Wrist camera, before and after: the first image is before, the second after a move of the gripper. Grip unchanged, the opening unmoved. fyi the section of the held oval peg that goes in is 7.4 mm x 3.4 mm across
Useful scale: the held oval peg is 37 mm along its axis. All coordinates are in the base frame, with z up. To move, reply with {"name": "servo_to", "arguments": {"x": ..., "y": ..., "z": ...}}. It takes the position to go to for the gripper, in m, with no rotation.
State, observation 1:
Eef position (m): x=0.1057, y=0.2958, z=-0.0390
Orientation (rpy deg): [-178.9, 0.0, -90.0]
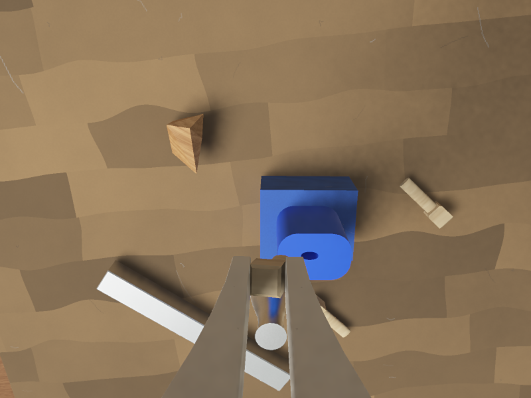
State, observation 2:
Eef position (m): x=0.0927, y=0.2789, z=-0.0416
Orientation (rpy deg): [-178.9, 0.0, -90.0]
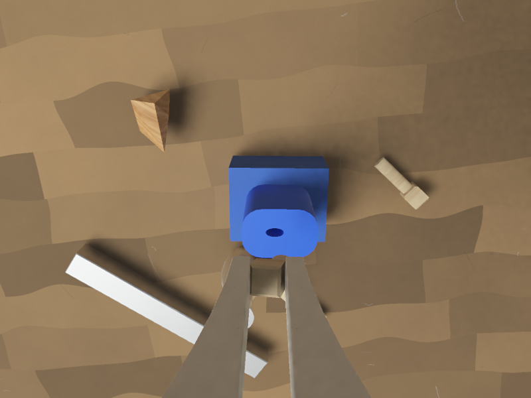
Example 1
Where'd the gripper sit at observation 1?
x=0.1057, y=0.2958, z=-0.0390
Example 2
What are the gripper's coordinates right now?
x=0.0927, y=0.2789, z=-0.0416
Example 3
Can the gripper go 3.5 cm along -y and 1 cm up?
{"name": "servo_to", "arguments": {"x": 0.0927, "y": 0.2439, "z": -0.0316}}
